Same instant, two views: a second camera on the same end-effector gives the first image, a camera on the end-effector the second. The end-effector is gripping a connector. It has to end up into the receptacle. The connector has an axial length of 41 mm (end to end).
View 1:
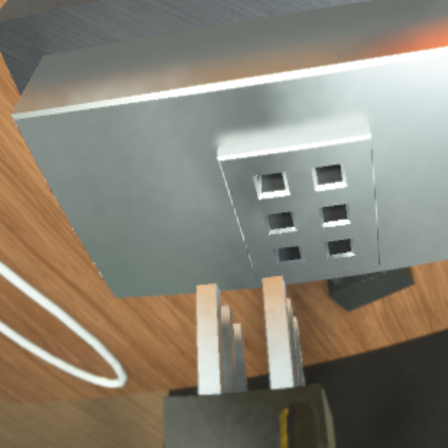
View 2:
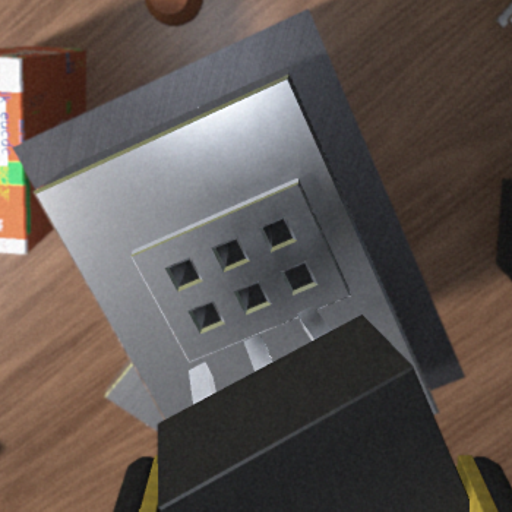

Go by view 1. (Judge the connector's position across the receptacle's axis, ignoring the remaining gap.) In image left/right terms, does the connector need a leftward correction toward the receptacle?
No

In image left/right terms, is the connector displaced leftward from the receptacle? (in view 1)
Yes

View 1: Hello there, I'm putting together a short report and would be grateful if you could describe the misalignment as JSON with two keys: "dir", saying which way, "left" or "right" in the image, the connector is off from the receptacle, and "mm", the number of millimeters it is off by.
{"dir": "left", "mm": 12.3}

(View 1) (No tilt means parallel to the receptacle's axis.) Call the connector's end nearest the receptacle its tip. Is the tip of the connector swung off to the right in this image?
No.

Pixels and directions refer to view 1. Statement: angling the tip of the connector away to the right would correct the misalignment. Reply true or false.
true

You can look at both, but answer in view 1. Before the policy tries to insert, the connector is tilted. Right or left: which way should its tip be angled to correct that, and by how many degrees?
Right, 3 degrees

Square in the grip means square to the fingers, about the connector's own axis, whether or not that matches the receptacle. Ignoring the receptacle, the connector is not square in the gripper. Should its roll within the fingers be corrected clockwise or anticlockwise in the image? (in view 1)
Clockwise

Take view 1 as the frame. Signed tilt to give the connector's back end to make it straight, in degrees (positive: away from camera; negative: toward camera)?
-13°

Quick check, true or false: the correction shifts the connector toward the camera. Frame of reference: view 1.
True
